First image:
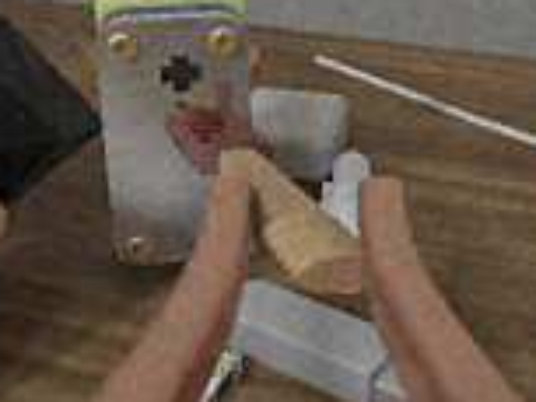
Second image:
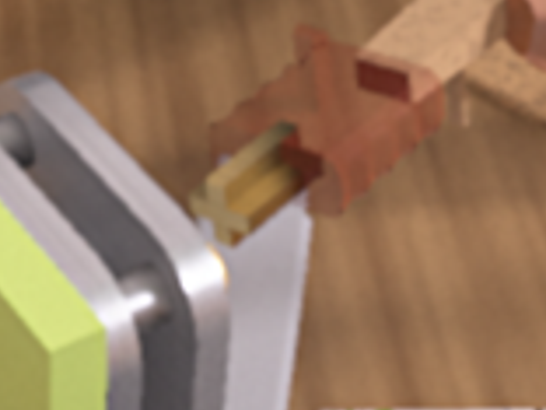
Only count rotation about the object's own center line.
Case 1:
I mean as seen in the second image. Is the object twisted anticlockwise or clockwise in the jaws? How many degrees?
11.8 deg anticlockwise
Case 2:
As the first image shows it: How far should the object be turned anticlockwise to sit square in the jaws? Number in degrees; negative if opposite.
11.8
